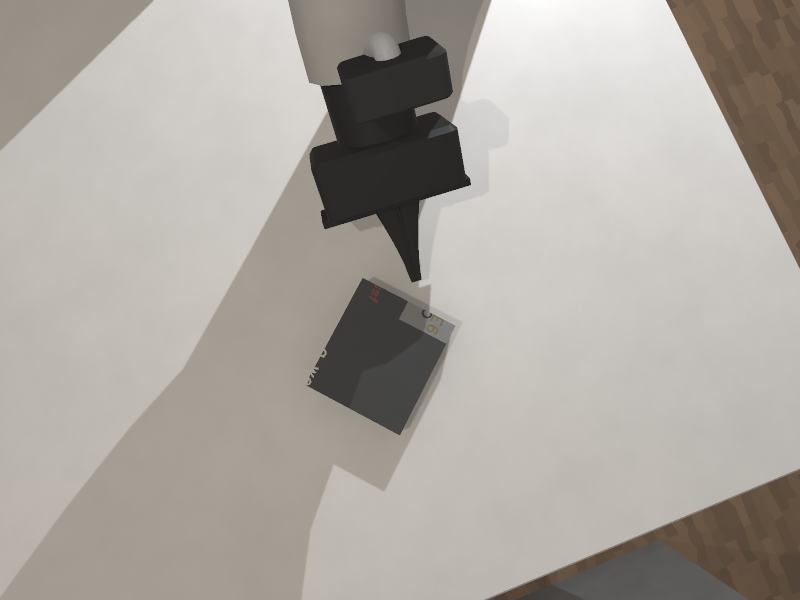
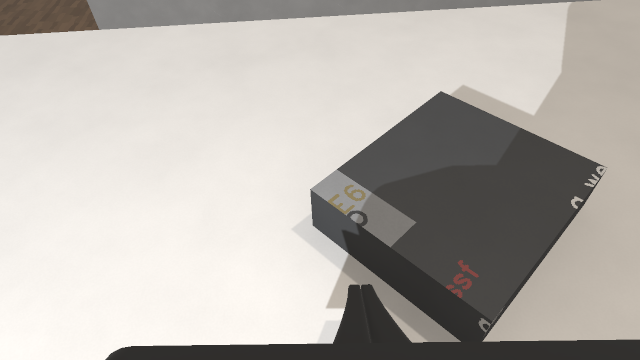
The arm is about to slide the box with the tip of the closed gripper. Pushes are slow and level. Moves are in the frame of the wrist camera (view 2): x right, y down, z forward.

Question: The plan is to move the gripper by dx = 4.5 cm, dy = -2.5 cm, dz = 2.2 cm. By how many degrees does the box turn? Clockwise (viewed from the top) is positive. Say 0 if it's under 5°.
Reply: -15

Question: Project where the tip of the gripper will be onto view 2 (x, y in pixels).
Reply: [468, 228]

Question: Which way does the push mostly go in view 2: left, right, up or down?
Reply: right

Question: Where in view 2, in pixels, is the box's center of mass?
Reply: [454, 197]

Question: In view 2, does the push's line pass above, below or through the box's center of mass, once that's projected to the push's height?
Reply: Below it
